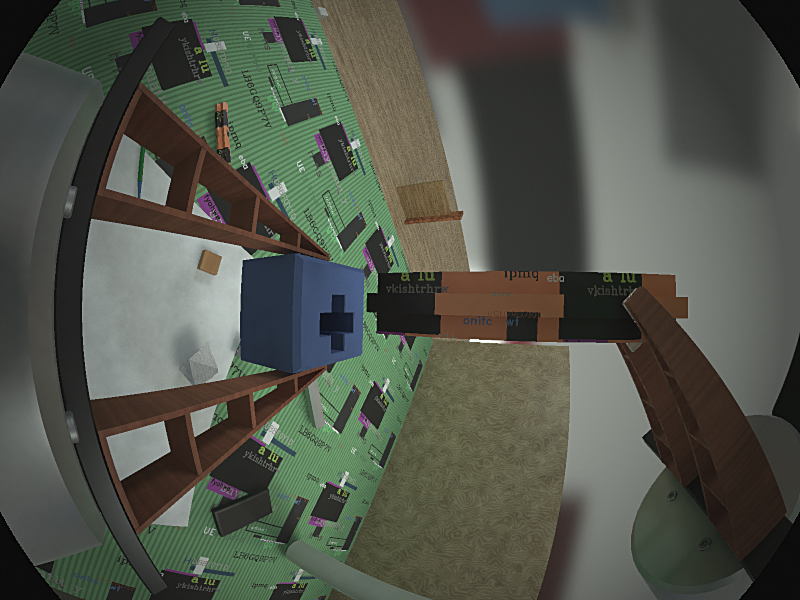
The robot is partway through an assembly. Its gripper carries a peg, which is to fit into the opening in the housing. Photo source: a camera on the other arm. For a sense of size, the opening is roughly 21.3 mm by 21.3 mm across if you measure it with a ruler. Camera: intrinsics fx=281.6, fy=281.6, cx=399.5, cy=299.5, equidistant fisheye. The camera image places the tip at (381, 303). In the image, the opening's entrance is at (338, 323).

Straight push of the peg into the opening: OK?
No. Move the peg 7.5 mm toward the bottom of the picture and 5.5 mm to the far side. Then push it straight in.

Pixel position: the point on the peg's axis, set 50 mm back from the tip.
(546, 306)

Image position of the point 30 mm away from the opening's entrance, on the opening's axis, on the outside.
(415, 328)

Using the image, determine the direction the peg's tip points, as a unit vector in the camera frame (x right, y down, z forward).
[-0.92, -0.01, 0.39]

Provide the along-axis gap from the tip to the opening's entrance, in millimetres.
20.1 mm

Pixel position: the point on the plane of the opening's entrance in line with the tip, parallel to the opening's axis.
(330, 302)

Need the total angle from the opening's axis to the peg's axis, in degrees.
0.0°
